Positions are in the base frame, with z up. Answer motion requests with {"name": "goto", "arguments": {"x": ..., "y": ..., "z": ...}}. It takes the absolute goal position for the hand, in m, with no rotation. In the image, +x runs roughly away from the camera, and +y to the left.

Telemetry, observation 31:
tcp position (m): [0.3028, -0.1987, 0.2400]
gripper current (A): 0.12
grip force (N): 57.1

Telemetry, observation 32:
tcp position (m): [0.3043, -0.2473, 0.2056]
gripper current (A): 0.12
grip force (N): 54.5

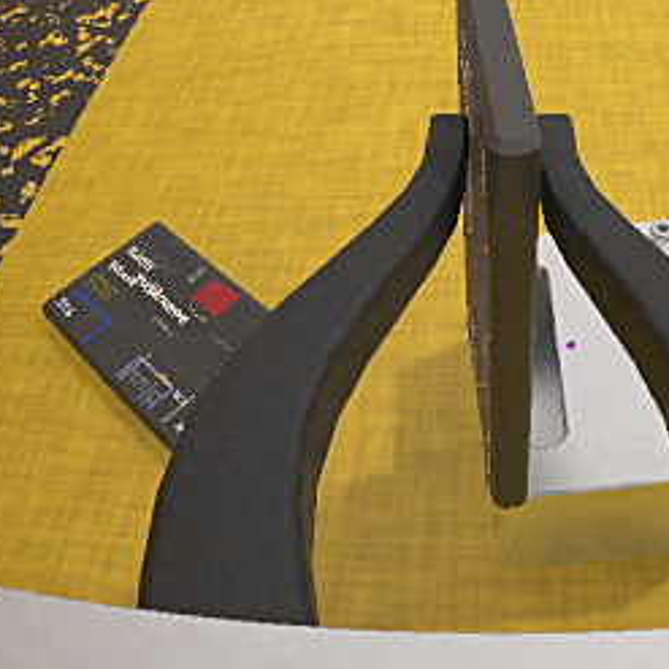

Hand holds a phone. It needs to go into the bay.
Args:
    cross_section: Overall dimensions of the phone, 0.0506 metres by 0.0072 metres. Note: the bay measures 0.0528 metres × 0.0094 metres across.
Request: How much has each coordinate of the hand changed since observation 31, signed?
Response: [0.0015, -0.0486, -0.0344]
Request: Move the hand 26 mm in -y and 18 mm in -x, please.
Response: {"name": "goto", "arguments": {"x": 0.2863, "y": -0.2733, "z": 0.2056}}
